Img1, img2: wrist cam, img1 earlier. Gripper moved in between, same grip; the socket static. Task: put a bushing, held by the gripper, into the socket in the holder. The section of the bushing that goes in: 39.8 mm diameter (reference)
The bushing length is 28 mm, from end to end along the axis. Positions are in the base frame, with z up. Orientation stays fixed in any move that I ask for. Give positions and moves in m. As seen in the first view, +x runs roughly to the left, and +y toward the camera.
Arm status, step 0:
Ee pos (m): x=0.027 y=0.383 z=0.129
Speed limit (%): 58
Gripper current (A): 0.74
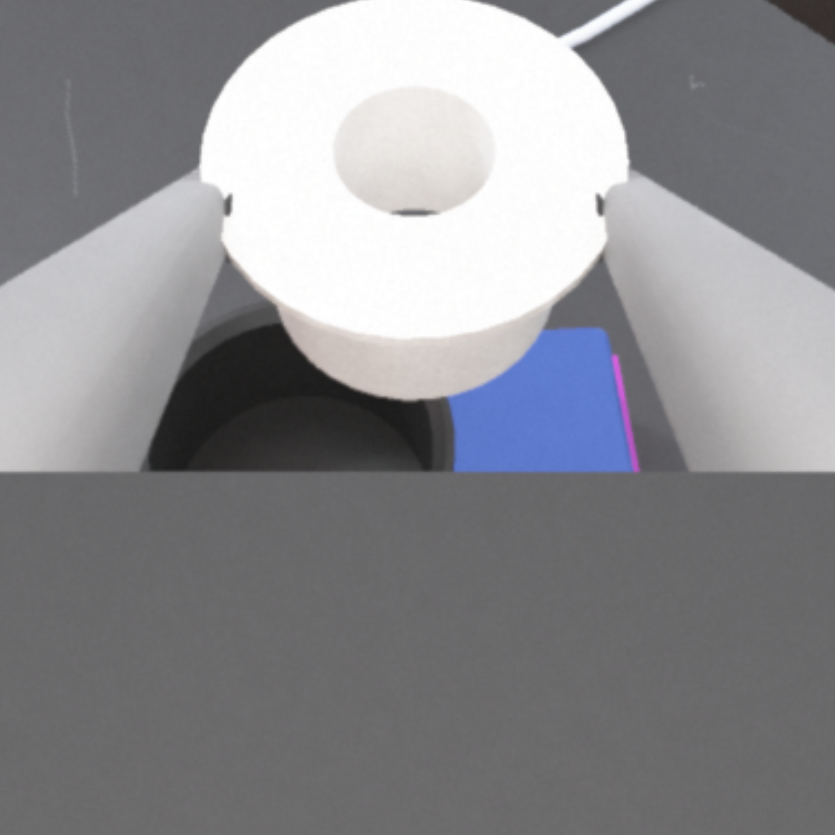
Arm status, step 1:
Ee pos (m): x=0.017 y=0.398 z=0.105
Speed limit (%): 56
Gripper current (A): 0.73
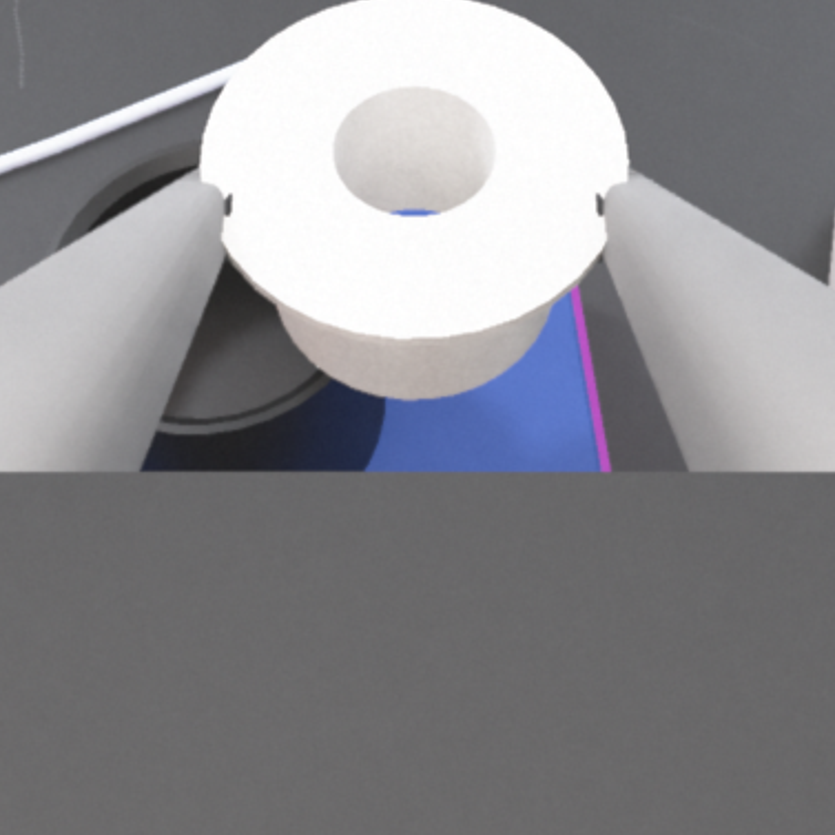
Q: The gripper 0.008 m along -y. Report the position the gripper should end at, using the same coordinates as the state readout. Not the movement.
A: x=0.017 y=0.390 z=0.105
